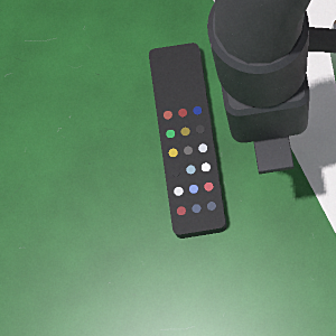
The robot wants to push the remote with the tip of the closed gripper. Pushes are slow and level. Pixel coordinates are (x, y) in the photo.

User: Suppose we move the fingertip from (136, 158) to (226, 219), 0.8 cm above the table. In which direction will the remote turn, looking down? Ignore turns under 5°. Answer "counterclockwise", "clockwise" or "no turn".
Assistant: counterclockwise
